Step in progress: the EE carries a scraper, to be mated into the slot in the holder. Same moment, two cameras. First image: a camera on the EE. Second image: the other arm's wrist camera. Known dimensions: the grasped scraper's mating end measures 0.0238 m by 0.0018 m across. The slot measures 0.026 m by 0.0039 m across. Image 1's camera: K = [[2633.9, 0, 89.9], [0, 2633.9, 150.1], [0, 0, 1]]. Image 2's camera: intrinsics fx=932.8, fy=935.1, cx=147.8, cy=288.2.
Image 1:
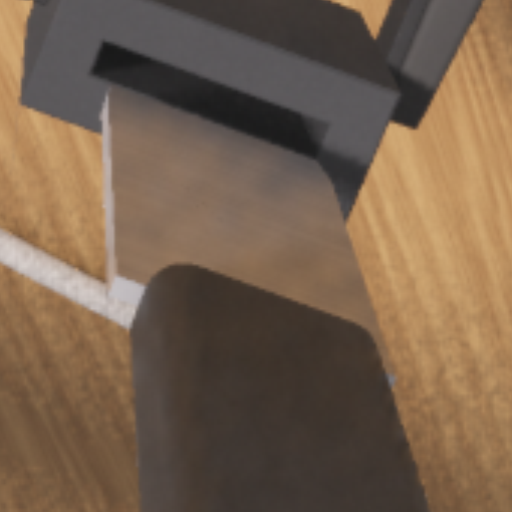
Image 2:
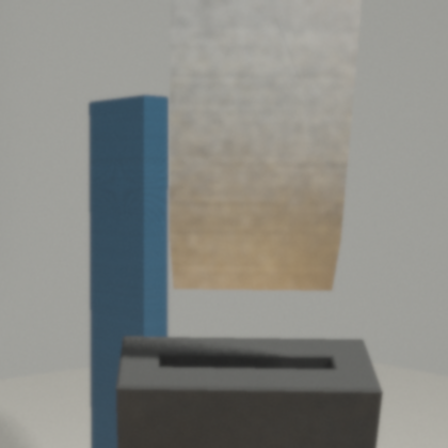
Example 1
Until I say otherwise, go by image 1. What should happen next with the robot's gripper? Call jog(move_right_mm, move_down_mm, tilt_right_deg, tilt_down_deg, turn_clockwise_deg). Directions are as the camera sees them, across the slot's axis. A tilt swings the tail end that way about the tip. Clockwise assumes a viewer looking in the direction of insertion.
jog(0.5, 0.2, 0, 0, 0)
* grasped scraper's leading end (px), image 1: [212, 126]
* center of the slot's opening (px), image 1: [210, 100]
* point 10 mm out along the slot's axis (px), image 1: [215, 123]
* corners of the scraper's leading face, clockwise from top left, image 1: [110, 84], [316, 160], [313, 168], [107, 92]
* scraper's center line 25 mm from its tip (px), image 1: [225, 195]
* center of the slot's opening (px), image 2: [245, 360]
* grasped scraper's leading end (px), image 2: [252, 288]
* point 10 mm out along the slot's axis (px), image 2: [248, 300]
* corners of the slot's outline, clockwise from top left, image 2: [159, 353], [331, 355], [335, 368], [158, 366]
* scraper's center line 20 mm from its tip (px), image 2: [258, 153]
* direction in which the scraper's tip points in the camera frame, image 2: [0.00, 0.91, 0.41]
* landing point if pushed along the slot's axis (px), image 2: [249, 361]
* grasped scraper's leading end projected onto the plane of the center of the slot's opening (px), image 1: [206, 98]
